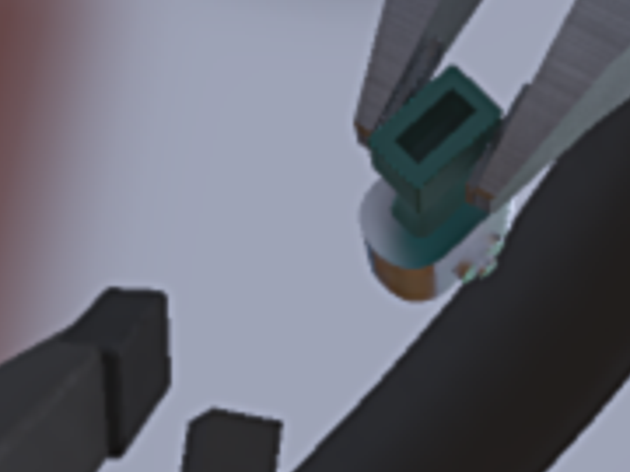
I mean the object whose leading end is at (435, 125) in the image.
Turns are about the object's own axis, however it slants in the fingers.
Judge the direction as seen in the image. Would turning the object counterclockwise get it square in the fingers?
Yes
